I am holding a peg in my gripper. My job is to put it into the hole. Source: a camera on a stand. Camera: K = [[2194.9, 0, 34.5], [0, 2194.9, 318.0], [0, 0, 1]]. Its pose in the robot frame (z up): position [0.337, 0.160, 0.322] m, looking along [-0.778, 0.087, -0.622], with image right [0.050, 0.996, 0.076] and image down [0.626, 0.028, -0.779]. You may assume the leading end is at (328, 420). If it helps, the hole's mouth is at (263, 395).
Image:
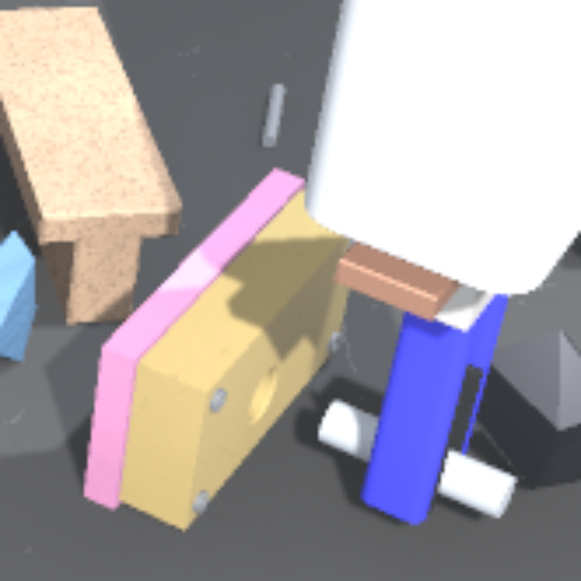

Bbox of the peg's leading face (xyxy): [318, 400, 338, 440]
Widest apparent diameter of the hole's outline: 57 px
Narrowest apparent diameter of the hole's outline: 15 px
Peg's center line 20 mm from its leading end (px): (402, 452)
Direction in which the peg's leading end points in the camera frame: [-0.85, -0.38, 0.37]
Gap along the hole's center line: 15.9 mm
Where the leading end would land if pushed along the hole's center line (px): (270, 395)
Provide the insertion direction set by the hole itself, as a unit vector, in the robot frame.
[-0.56, -0.83, 0.00]
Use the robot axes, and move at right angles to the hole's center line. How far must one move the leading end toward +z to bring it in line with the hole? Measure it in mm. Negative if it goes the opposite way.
3.5
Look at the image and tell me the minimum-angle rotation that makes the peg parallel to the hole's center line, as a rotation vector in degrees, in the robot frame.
[0, 0, 0]
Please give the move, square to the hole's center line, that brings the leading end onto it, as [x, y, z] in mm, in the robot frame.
[4.2, -2.9, 3.5]
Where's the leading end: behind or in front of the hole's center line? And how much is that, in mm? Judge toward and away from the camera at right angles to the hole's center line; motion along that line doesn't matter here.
Unclear from this view: probably between 3.0 mm in front and 11.0 mm behind. A closer look or another angle would help.
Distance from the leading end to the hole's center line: 6.2 mm
